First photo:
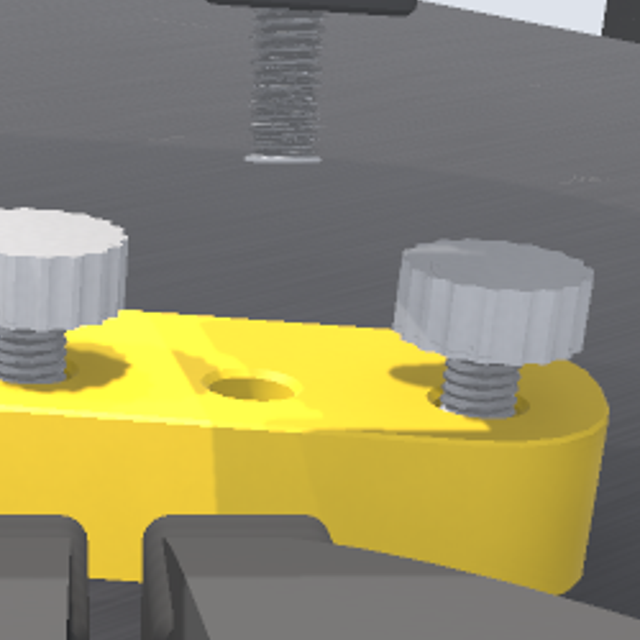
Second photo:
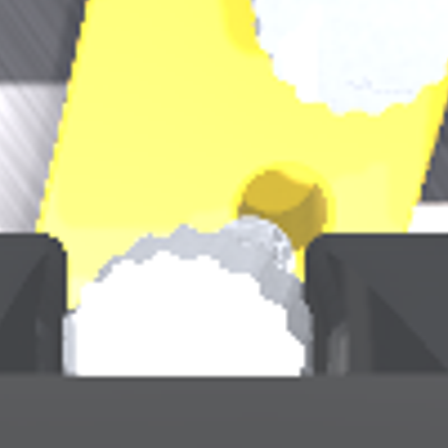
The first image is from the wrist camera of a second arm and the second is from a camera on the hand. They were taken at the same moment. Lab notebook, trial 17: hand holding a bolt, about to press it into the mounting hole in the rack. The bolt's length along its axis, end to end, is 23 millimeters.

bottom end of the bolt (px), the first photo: (282,162)
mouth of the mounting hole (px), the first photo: (252,384)
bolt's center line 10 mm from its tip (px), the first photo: (288,24)
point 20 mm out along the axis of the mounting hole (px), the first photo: (275,125)
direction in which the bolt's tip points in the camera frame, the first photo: [-0.02, 0.97, 0.25]
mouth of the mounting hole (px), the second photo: (283,213)
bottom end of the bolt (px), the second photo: (251,258)
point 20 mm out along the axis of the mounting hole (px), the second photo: (302,298)
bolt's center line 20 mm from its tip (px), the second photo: (189,360)
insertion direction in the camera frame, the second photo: [0.01, -0.37, 0.93]
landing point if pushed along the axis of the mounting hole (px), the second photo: (241,192)
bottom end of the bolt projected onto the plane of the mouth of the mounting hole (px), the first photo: (263,371)

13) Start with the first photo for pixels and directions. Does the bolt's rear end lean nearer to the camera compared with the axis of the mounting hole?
no

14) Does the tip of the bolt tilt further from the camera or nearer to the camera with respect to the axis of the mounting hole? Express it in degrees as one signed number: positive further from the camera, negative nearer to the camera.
-12

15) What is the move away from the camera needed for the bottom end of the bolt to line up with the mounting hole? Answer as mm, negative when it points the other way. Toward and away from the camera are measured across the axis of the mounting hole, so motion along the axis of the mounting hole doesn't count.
-3

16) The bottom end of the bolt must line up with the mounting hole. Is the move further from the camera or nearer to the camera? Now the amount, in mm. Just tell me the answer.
nearer, 3 mm
